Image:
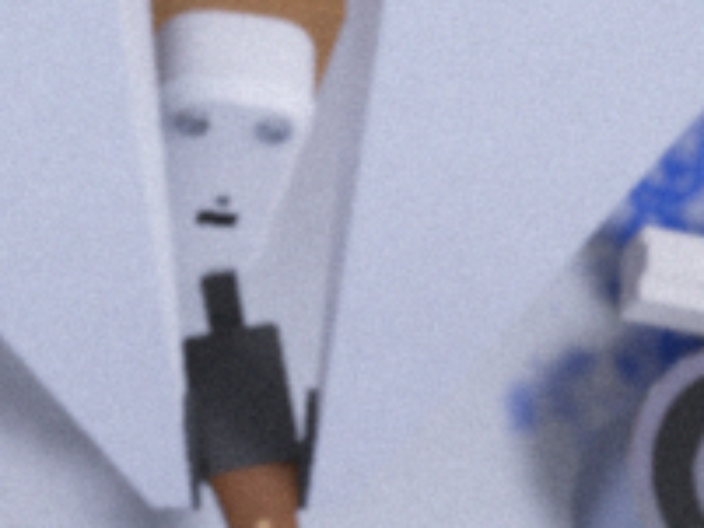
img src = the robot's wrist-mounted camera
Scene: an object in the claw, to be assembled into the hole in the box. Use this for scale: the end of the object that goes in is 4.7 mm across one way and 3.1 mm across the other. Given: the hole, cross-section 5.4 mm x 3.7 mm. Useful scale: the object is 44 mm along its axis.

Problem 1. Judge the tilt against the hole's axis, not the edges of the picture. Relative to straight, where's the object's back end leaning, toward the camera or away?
It's leaning away from the camera.

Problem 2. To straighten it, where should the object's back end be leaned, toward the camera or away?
It should be leaned toward the camera.

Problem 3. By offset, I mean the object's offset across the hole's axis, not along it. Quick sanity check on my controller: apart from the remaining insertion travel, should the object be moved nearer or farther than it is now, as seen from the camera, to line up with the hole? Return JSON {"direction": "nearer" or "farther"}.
{"direction": "farther"}

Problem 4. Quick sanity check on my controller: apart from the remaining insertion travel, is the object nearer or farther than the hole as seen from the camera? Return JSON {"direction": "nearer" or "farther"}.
{"direction": "nearer"}

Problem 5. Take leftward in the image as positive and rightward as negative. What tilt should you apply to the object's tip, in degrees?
-10°
